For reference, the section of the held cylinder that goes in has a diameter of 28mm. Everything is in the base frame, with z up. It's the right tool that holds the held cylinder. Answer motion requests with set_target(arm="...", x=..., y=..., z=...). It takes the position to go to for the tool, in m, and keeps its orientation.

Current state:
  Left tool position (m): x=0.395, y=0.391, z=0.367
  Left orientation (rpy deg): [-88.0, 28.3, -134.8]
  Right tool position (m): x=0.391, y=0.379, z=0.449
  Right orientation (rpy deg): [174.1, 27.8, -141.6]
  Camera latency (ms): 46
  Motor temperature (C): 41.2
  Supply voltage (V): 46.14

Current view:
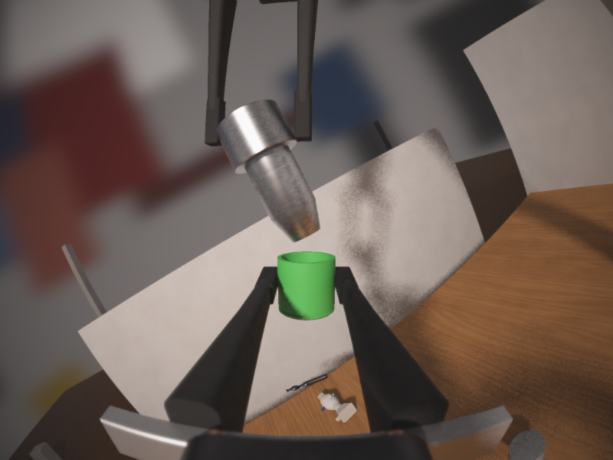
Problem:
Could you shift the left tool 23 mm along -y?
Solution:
set_target(arm="left", x=0.395, y=0.368, z=0.367)
